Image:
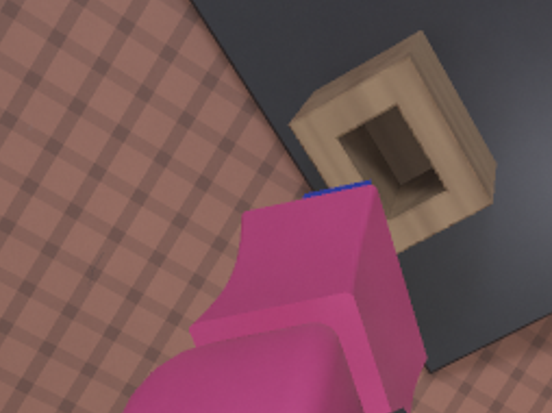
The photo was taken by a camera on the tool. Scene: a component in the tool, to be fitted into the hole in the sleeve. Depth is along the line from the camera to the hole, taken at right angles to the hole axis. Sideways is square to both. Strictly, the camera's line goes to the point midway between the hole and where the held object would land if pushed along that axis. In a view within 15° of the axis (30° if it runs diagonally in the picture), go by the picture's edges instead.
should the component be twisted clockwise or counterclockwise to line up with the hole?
counterclockwise
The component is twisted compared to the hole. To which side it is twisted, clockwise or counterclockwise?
Clockwise
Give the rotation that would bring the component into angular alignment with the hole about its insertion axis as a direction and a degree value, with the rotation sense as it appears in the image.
anticlockwise 16 deg
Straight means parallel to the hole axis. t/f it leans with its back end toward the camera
false
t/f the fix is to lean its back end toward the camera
true
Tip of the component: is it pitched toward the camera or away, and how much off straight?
Toward, 4°
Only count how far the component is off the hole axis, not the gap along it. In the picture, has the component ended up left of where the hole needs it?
Yes
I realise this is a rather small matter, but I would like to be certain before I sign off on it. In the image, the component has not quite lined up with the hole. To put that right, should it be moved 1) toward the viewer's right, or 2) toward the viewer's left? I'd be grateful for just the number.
1
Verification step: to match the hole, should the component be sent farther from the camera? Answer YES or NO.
NO
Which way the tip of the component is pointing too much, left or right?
It points too much to the left.
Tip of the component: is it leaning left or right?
Left.
